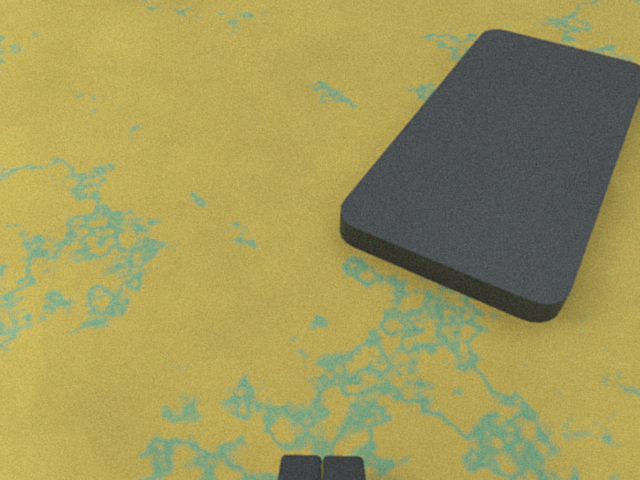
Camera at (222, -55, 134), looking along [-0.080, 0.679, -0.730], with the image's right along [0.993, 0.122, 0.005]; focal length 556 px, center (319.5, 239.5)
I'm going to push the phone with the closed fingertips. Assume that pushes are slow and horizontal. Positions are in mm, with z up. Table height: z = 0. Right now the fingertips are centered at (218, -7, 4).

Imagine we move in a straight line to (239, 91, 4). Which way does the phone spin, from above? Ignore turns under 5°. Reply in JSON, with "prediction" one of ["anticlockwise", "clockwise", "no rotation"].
{"prediction": "clockwise"}

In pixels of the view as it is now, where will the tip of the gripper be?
(418, 194)

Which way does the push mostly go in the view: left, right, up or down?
up
